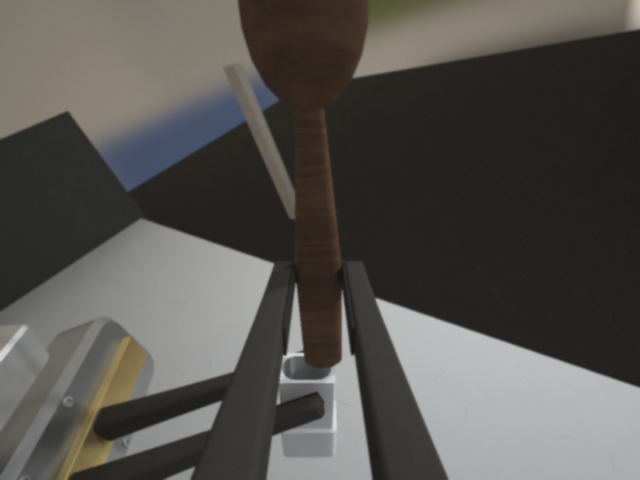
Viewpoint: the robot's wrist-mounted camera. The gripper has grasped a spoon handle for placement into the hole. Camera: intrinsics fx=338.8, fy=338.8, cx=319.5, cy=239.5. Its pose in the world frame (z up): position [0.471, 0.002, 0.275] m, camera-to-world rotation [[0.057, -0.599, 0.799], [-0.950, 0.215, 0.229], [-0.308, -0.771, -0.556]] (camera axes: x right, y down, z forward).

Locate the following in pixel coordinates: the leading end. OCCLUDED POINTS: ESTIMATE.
(323, 363)

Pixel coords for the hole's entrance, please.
(306, 367)

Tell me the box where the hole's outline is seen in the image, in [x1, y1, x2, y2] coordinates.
[282, 355, 331, 379]

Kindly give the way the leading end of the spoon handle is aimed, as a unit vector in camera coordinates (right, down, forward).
[0.04, 0.82, 0.57]

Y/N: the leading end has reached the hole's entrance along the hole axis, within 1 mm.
Yes

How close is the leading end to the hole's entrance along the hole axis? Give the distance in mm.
0 mm

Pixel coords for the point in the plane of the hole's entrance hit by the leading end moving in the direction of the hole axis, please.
(323, 364)

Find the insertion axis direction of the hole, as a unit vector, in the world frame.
[-0.04, 0.31, -0.95]

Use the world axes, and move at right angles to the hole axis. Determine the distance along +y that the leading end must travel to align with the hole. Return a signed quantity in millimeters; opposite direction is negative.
6

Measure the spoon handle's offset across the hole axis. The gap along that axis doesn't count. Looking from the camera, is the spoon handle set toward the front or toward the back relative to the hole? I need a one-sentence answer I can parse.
It is set toward the back.

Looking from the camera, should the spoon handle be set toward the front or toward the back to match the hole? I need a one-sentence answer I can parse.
It should be set toward the front.

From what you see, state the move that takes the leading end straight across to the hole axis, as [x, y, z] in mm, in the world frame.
[-2.0, 6.5, 2.2]

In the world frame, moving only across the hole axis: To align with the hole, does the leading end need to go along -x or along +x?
-x

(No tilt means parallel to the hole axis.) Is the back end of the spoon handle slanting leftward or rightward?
It slants leftward.

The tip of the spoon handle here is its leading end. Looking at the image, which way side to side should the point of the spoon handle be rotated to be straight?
Left

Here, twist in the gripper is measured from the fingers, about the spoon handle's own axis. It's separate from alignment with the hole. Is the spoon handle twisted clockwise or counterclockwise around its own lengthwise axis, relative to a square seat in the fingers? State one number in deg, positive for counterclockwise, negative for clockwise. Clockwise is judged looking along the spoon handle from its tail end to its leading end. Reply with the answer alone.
0

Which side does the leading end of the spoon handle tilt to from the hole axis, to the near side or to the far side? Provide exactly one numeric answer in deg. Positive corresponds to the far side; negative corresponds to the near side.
0
